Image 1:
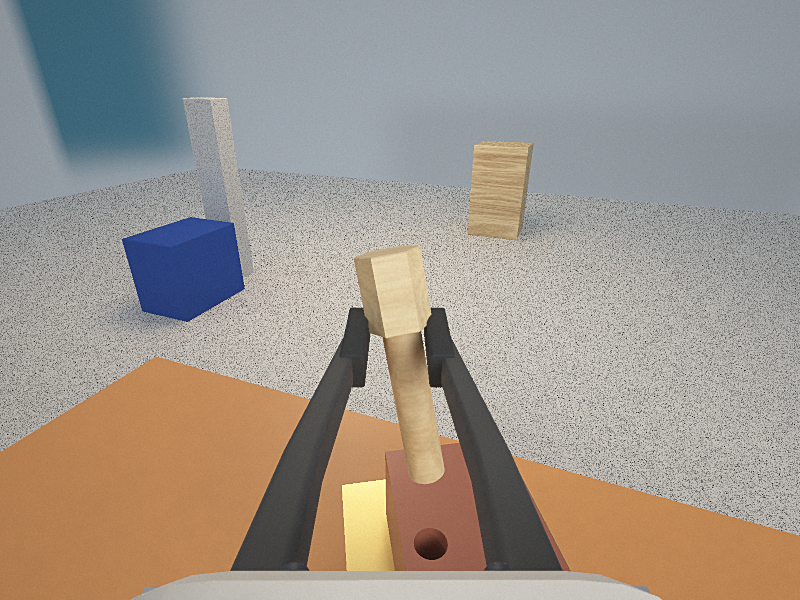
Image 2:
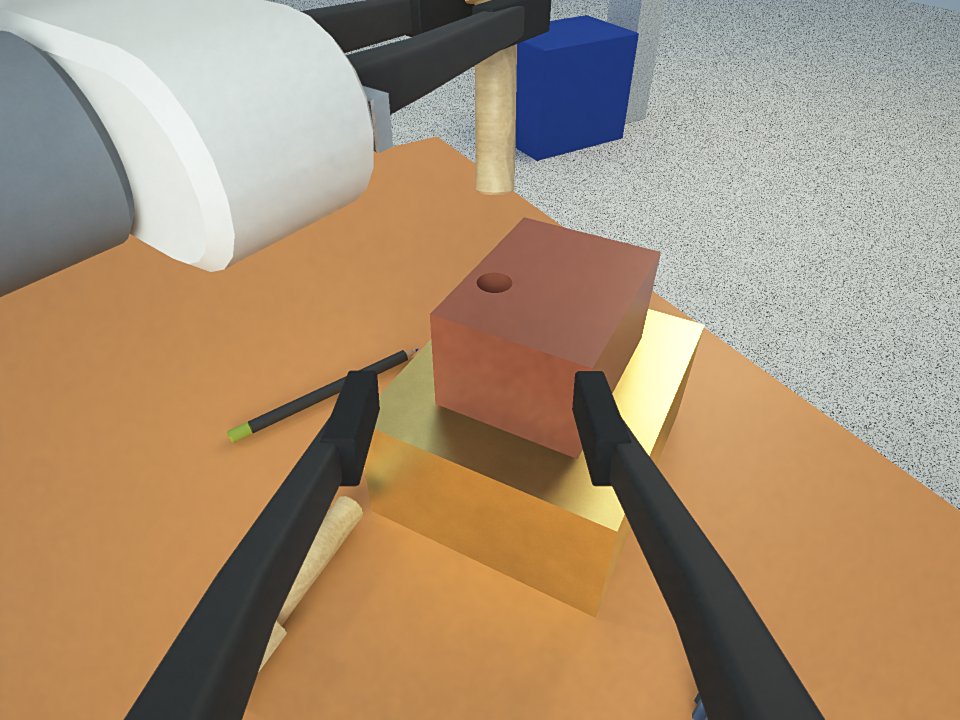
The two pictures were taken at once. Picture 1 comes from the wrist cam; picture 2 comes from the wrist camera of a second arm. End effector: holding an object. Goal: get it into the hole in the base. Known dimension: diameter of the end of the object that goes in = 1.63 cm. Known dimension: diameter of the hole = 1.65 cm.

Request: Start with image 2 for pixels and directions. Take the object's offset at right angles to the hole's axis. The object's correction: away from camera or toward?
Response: Toward the camera.
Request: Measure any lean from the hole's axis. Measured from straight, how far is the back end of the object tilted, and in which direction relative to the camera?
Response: 16°, away from the camera
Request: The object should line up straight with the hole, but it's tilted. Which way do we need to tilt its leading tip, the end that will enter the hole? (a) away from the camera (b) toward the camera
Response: a
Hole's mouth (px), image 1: [430, 543]
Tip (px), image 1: [427, 474]
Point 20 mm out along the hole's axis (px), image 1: [432, 515]
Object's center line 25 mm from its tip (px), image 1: [418, 424]
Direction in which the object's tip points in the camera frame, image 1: [0.17, 0.96, 0.22]
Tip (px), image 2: [495, 191]
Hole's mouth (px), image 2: [494, 282]
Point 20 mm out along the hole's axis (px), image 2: [495, 244]
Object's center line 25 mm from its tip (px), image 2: [495, 128]
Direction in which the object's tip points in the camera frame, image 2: [0.00, 0.91, 0.42]
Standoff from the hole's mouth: 43 mm
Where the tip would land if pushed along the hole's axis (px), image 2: [493, 277]
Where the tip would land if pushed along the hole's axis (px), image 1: [424, 537]
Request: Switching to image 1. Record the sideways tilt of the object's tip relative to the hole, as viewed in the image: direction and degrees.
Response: Right, 11°
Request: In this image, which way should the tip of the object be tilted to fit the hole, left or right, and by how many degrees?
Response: Left, 11 degrees
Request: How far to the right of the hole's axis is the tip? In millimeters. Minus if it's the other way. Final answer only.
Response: -3
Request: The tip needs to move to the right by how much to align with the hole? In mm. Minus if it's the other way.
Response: 3
